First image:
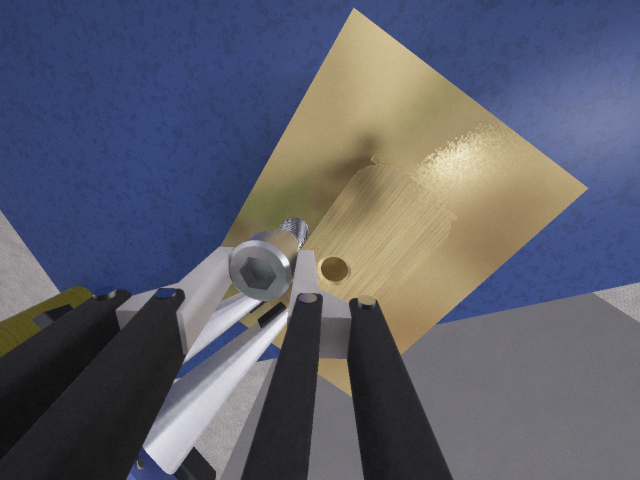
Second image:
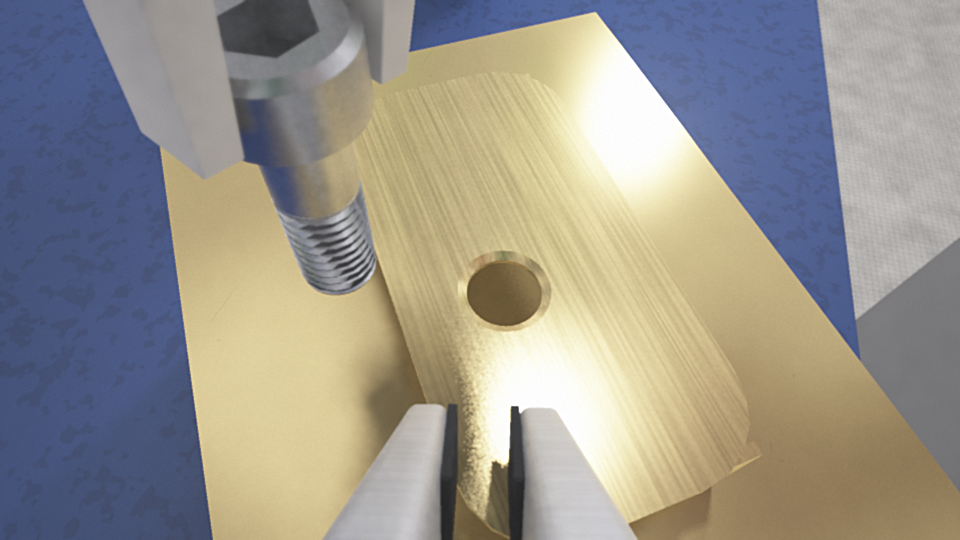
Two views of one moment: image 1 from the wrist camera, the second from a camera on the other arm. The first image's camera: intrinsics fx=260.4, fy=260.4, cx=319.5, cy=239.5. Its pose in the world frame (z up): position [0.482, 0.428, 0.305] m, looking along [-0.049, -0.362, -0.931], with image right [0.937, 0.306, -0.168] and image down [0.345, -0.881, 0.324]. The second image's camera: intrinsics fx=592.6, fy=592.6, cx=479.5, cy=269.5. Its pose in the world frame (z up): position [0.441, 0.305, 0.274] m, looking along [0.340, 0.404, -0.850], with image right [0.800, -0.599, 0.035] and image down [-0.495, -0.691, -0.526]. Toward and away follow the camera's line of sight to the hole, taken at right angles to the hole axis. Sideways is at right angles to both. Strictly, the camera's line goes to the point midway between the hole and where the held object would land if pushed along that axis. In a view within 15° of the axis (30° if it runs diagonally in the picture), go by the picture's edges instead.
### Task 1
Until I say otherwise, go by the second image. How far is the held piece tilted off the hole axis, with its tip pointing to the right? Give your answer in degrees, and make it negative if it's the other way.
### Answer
0
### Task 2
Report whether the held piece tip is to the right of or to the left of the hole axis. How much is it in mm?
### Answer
Left, 36 mm
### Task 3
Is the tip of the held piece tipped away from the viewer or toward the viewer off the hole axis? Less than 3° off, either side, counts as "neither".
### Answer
neither
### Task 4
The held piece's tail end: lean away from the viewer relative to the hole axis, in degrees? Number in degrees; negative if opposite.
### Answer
1
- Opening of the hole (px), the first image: (334, 270)
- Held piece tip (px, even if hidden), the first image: (295, 230)
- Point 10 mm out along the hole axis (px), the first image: (332, 277)
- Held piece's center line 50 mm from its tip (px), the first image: (264, 265)
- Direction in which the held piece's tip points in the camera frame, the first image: [0.16, -0.31, 0.94]
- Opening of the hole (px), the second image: (504, 289)
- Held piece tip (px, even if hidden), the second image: (339, 265)
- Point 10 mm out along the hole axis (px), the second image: (507, 266)
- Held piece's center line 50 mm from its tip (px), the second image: (280, 71)
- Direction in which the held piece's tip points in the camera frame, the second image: [-0.03, 0.54, 0.84]
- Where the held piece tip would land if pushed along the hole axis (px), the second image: (347, 290)
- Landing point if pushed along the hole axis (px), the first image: (300, 225)
